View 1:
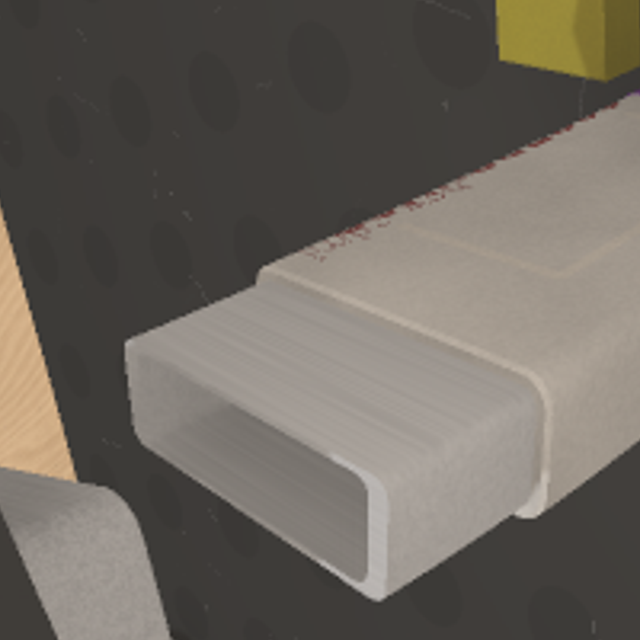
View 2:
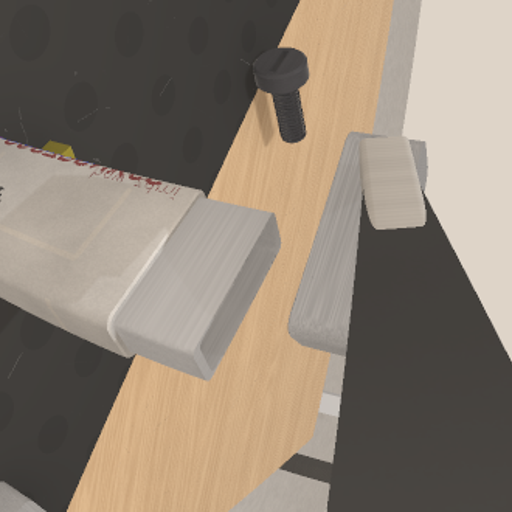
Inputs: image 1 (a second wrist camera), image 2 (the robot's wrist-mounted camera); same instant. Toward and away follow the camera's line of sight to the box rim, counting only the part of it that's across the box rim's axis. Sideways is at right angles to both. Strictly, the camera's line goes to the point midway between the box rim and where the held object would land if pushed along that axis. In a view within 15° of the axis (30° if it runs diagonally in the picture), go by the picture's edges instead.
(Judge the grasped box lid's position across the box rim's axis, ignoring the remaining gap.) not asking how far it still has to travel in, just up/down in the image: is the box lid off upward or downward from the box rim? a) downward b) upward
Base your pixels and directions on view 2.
b
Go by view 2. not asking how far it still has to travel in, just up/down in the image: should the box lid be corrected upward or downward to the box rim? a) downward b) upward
a
